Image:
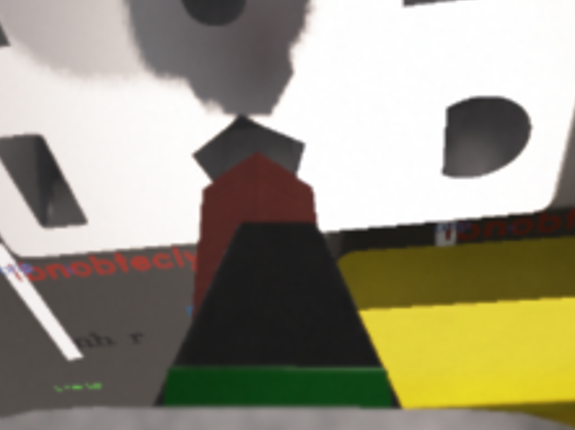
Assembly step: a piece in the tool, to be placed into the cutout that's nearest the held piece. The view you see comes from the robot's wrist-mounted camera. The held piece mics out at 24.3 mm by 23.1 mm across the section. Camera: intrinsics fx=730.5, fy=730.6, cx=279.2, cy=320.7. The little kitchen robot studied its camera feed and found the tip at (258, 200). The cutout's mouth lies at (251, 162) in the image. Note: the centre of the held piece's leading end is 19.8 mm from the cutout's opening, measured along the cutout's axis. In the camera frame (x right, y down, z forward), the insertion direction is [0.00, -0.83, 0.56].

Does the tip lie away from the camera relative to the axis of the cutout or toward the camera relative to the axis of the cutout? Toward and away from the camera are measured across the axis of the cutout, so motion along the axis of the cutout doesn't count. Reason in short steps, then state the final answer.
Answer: Tip at (258, 200), cutout at (251, 162)
Gap along the axis ≈ 19.8 mm
Pushed straight in, it lands at (259, 138)
Its miss has a component of 25.1 px toward the camera
Scale that way ≈ 3.16 px/mm
Offset = 25.1 / 3.16 = 7.9 mm
=> Toward

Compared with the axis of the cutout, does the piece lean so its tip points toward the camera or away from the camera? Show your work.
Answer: If it were straight, the piece would be seen about 47° from end-on
It's seen about 35° from end-on
Its back end leans 47 - 35 = 12° toward the camera, so its tip points away from the camera
=> Away

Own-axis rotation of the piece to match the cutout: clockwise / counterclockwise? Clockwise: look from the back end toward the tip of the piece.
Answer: Counterclockwise

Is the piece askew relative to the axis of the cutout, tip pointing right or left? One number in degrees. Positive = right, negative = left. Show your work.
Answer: Tip at (258, 200)
10 mm back along its center line: (259, 228)
If it were straight, that would be at (257, 235)
The difference has a component of 1.1 px right
At about 4.76 px/mm, that's 1.1 / 4.76 = 0.2 mm
Its back end leans asin(0.2 / 10) = 1° that way, so its tip points left
=> -1

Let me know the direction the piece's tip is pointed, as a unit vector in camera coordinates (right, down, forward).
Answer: [-0.04, -0.70, 0.71]

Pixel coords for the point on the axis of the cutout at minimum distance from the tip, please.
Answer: (249, 224)
